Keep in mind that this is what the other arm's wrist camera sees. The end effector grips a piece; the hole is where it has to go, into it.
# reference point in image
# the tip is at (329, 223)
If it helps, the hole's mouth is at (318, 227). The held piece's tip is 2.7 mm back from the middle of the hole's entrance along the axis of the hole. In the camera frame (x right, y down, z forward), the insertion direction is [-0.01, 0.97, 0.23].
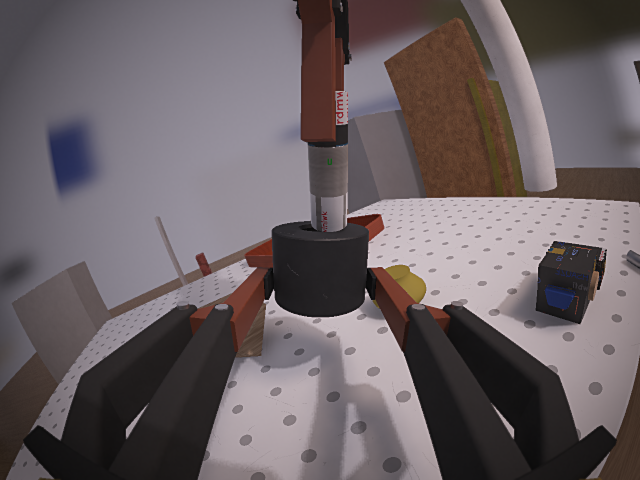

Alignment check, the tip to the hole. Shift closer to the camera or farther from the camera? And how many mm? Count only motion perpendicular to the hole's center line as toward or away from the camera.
Can't tell exactly from this view: somewhere between 2 mm closer and 10 mm farther. A closer look or another angle would help.
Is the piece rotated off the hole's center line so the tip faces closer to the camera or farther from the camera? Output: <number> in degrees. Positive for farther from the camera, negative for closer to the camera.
+18
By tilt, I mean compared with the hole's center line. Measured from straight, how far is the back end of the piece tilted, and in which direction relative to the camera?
18°, toward the camera
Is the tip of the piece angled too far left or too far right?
Too far right
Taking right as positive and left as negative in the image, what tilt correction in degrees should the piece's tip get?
-2°
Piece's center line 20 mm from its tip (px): (328, 187)
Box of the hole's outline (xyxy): [301, 224, 336, 230]
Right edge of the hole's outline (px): (336, 227)
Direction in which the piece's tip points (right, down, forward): [0.03, 0.85, 0.52]
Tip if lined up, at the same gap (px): (318, 222)
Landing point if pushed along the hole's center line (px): (329, 229)
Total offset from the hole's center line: 7 mm
